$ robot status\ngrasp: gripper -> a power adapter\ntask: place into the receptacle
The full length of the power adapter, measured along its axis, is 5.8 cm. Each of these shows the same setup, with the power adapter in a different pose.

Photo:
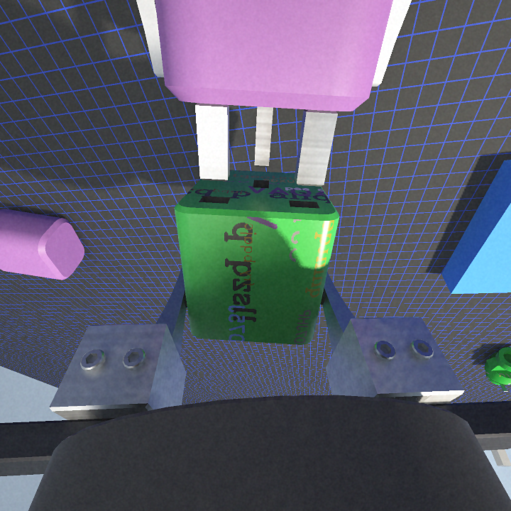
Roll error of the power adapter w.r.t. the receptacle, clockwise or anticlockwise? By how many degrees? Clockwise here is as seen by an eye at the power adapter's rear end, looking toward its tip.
anticlockwise, 2.2°
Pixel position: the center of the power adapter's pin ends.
[261, 170]
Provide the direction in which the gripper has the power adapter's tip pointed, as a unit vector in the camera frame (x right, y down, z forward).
[-0.05, 0.84, 0.54]

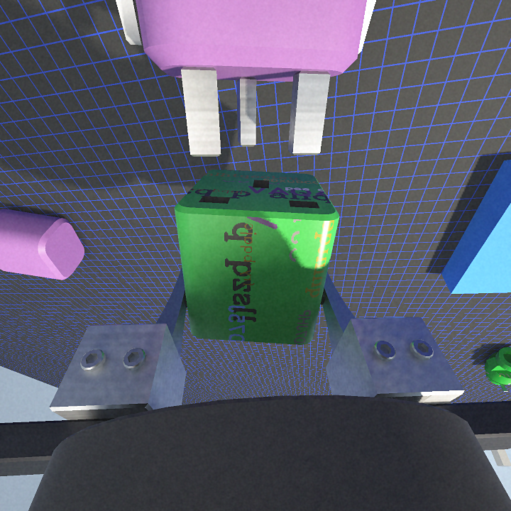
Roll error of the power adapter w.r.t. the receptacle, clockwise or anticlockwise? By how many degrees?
anticlockwise, 11.8°
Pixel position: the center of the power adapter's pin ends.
[250, 148]
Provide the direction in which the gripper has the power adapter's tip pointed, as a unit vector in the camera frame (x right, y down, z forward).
[-0.01, 0.86, 0.50]

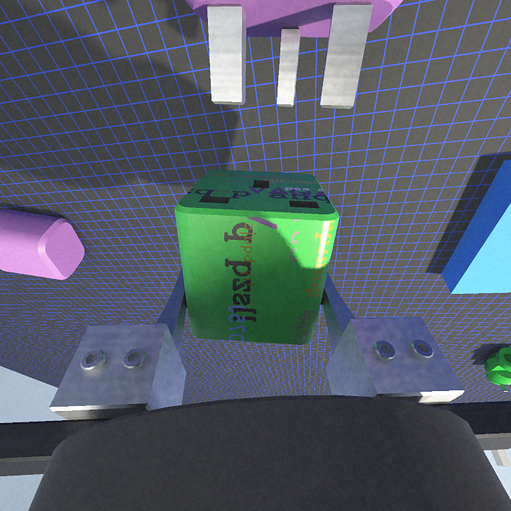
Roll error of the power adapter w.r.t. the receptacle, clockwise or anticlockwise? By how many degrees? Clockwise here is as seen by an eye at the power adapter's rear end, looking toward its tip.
clockwise, 6.6°
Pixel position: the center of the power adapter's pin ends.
[283, 106]
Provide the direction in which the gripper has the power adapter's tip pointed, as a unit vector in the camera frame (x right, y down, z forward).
[-0.03, 0.86, 0.51]

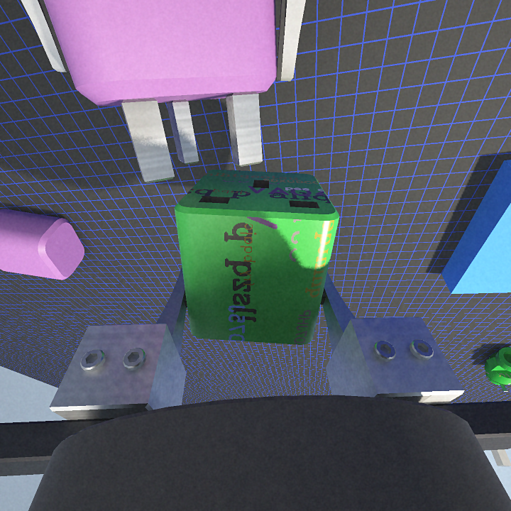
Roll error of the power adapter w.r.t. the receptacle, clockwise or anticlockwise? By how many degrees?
anticlockwise, 29.8°
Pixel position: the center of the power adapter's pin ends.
[195, 165]
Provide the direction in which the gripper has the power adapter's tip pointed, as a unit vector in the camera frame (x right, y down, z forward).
[0.08, 0.86, 0.50]

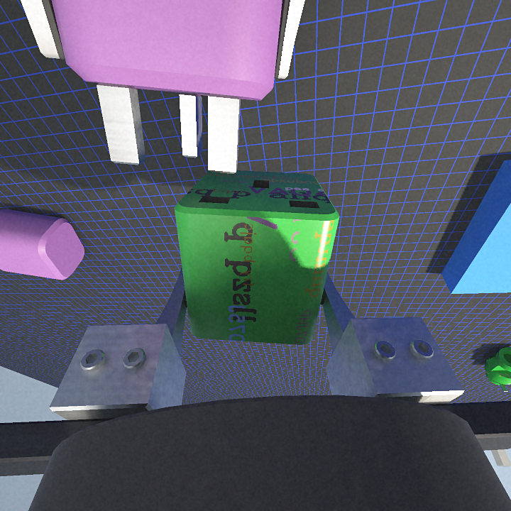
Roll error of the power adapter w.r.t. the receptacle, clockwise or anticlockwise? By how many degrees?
anticlockwise, 1.7°
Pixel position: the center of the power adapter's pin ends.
[186, 159]
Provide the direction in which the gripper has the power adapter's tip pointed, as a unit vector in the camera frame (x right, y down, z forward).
[-0.09, 0.86, 0.50]

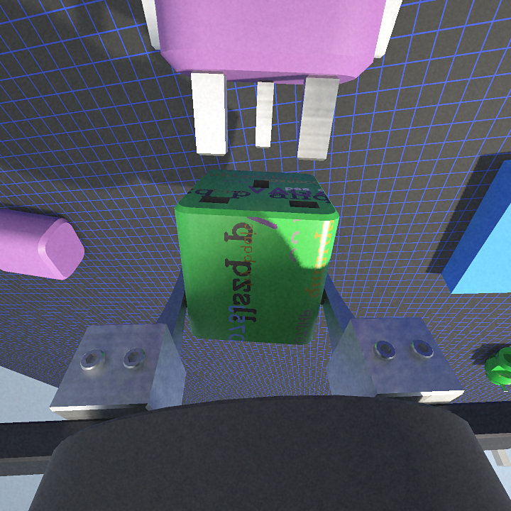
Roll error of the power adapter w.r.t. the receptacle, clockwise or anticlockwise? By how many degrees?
0.0°
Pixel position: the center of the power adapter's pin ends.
[262, 150]
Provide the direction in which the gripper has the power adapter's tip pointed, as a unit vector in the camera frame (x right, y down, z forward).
[-0.04, 0.86, 0.51]

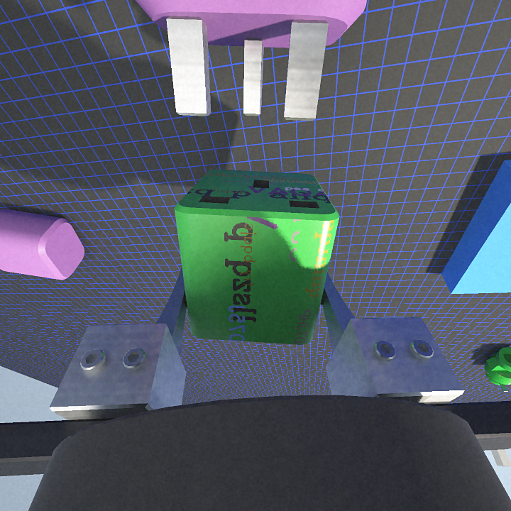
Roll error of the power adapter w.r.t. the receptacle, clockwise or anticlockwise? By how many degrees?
clockwise, 1.4°
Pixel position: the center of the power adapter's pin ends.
[250, 116]
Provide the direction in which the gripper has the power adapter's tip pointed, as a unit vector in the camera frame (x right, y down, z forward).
[-0.04, 0.86, 0.51]

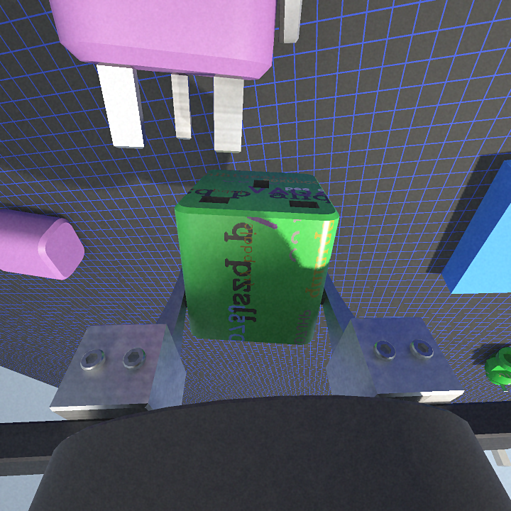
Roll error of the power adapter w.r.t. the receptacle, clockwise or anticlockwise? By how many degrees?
anticlockwise, 13.0°
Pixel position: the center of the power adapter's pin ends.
[183, 141]
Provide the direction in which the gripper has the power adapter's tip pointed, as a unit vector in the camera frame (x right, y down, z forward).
[-0.08, 0.84, 0.54]
